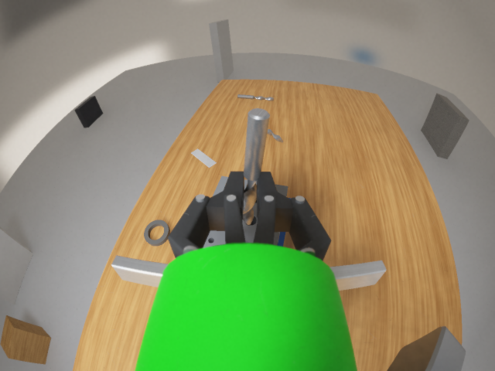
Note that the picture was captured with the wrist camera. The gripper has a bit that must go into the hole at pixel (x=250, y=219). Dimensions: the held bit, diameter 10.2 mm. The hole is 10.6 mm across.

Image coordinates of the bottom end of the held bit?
[246, 220]

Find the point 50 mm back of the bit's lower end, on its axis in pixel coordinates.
[251, 177]

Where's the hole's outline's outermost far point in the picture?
[250, 214]

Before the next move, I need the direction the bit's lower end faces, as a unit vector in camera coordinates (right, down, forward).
[-0.07, 0.65, 0.76]

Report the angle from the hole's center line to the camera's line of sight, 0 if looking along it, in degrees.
31°

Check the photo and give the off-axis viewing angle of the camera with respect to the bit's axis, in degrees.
31°

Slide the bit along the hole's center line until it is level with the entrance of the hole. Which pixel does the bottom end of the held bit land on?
[247, 230]

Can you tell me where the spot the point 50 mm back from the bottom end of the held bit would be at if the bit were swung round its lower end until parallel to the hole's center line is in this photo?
[240, 178]

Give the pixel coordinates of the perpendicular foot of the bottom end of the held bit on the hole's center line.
[249, 209]

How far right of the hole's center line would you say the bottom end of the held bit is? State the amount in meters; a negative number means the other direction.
-0.004

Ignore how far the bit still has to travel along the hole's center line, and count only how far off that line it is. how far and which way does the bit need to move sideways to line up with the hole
4 mm right

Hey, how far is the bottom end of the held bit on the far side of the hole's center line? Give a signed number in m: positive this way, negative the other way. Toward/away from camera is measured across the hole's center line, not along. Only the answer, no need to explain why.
-0.010

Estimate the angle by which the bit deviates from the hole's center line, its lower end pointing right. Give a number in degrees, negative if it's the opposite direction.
-7

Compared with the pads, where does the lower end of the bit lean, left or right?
left

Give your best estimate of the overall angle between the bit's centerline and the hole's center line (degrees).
8°
